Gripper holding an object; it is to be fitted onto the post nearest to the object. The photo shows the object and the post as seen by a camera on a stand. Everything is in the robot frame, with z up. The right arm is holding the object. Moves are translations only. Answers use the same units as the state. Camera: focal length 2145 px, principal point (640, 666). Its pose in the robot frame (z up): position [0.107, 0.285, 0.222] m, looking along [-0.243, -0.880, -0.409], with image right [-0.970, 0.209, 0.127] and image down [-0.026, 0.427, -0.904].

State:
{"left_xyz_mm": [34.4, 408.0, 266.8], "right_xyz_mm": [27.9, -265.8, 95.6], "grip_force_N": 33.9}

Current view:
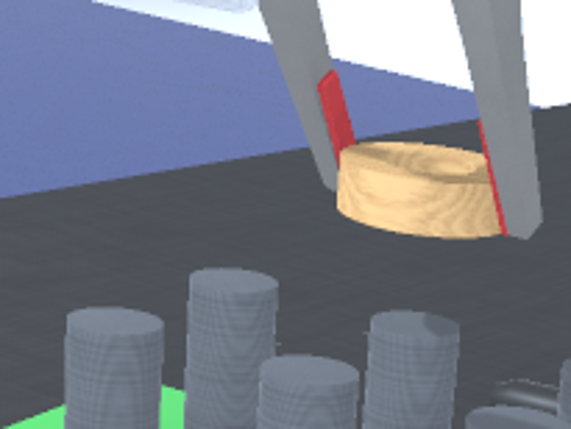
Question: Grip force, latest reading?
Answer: 33.9 N
